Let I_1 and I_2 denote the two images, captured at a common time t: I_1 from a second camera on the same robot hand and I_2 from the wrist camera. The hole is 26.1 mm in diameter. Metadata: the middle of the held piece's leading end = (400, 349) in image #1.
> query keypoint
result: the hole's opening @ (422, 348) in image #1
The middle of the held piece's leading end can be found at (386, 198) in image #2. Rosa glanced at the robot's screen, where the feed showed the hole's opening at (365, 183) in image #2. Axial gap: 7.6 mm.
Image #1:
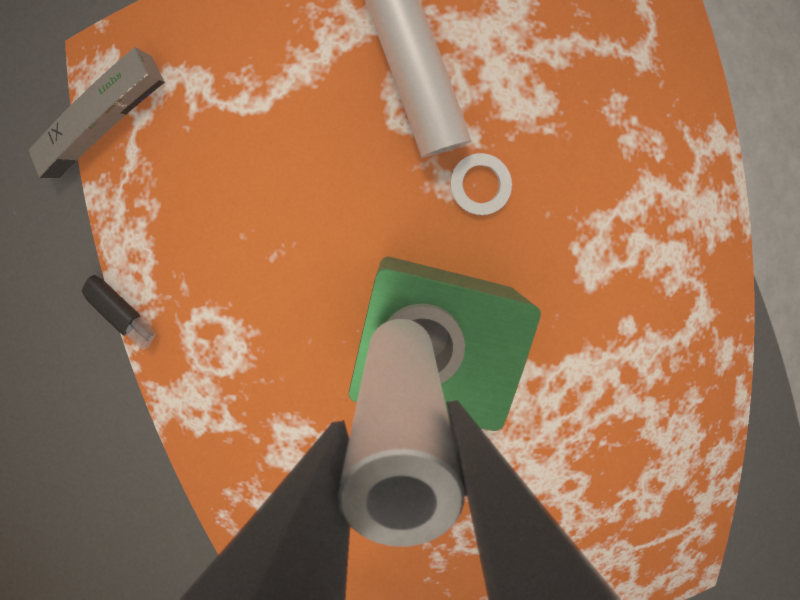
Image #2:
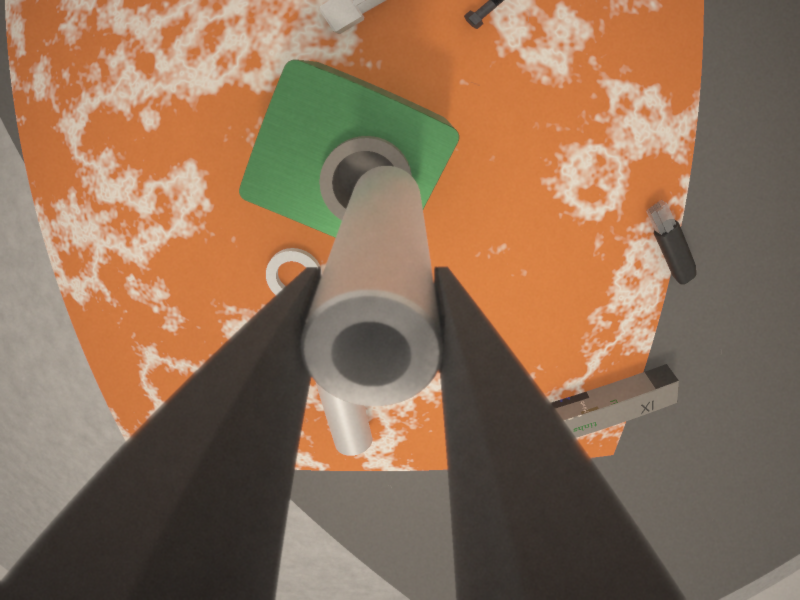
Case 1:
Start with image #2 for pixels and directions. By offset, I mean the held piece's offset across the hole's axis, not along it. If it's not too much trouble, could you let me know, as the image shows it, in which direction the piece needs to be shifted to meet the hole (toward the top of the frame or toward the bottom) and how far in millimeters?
Toward the top of the frame, 4 mm
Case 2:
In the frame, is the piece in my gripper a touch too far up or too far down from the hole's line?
down
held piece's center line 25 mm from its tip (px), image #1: (400, 372)
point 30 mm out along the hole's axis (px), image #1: (426, 375)
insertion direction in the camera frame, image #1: [0.00, -0.21, 0.98]
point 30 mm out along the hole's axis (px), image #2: (358, 206)
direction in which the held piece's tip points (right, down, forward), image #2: [0.00, -0.48, 0.88]
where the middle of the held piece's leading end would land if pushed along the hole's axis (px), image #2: (387, 193)
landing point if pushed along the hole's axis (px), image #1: (400, 343)
